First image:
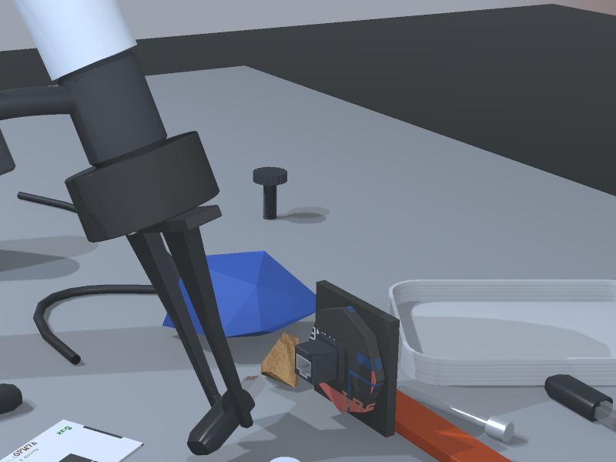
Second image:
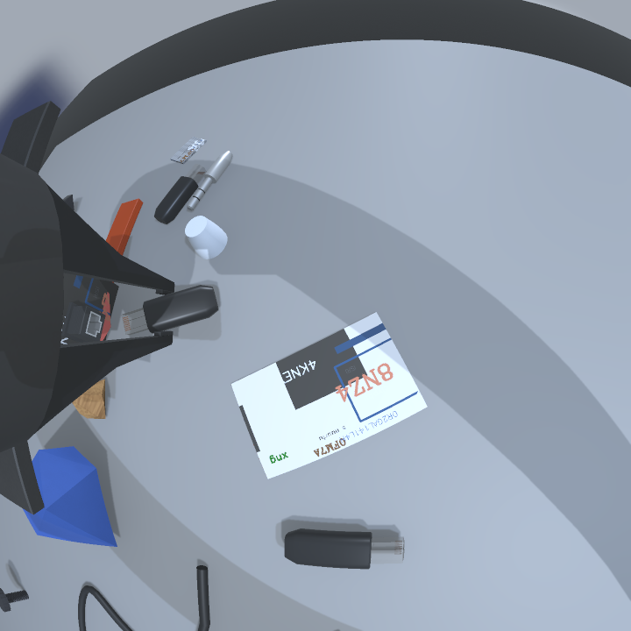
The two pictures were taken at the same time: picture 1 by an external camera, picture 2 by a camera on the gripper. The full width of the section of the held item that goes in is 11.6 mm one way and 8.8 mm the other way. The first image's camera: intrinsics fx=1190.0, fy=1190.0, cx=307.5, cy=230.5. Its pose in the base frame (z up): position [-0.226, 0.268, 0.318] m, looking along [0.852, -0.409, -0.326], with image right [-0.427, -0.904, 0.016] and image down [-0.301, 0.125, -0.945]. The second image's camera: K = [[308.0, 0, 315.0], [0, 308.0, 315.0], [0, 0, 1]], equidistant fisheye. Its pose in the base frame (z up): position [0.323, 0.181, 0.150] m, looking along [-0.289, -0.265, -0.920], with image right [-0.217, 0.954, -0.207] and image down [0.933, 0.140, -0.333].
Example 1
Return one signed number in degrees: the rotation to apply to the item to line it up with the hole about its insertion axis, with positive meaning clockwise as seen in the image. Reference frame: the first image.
19
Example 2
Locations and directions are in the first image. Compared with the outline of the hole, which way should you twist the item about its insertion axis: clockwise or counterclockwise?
Twist it clockwise.
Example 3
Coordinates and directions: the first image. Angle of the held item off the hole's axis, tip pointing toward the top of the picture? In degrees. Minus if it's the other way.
+27
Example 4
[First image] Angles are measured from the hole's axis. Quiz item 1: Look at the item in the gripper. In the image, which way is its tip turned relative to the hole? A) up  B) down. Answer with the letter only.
A
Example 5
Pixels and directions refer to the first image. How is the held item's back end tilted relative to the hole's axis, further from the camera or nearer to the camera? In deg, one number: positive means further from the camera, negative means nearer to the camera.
-11
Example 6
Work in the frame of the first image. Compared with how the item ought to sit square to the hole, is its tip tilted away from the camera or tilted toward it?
Away from the camera
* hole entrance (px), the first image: [303, 365]
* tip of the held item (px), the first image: [256, 380]
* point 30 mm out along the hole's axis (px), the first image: [257, 378]
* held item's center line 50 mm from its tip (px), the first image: [203, 441]
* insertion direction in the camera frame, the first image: [0.82, -0.17, 0.54]
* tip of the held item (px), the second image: [125, 325]
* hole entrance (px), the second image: [93, 324]
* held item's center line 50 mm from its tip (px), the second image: [206, 300]
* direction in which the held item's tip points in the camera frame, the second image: [-0.94, 0.27, -0.22]
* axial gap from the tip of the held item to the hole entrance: 30.9 mm
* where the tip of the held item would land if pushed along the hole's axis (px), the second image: [94, 324]
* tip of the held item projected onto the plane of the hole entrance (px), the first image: [303, 366]
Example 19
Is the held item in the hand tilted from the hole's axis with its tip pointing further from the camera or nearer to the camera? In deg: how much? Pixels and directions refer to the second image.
nearer, 25 degrees
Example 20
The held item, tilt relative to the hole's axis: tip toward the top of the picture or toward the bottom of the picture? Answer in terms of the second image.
down
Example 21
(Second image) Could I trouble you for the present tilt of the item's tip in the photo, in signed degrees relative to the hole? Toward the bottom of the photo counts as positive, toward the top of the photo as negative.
+15°
